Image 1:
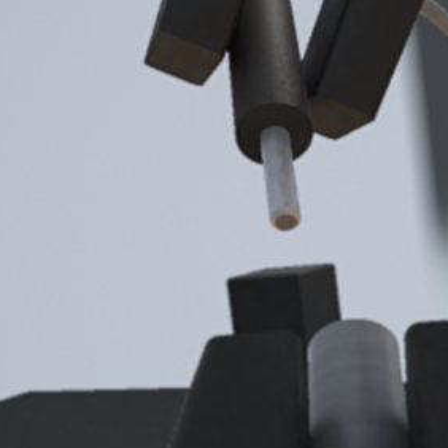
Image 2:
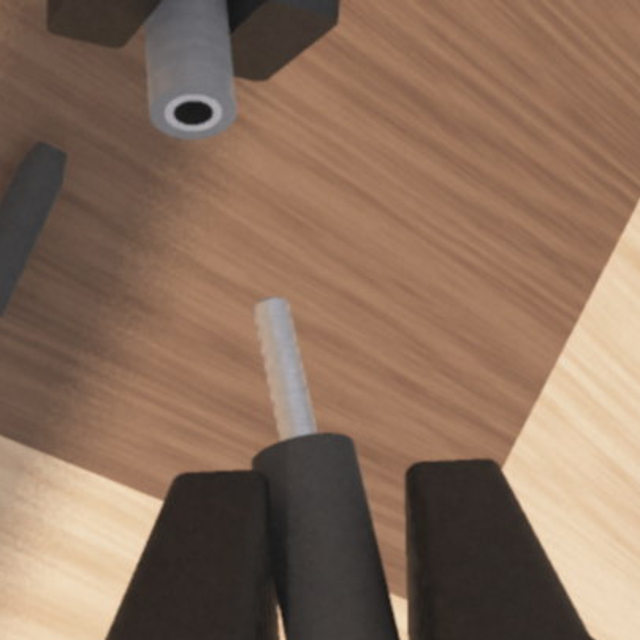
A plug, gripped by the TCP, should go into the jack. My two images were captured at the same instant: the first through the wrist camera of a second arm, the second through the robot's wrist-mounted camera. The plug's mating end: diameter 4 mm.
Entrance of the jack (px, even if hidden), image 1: [353, 351]
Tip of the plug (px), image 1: [285, 222]
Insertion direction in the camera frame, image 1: [0.05, 0.65, -0.76]
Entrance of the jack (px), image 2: [193, 112]
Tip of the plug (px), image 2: [270, 302]
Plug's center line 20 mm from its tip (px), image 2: [306, 472]
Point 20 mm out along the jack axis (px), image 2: [205, 265]
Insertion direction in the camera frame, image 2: [-0.12, -0.91, 0.39]
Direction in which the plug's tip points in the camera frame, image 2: [-0.22, -0.89, 0.39]
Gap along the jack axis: 23.3 mm
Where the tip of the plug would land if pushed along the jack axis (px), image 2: [251, 128]
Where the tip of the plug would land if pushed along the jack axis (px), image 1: [285, 358]
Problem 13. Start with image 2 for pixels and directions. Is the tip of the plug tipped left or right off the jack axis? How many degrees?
Left, 5°
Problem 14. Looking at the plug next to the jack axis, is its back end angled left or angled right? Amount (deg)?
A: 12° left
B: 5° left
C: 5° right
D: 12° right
C
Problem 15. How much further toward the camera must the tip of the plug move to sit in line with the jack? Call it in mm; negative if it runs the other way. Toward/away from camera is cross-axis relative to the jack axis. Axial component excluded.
3.5
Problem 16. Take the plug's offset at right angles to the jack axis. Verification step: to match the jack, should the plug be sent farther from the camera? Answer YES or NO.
NO
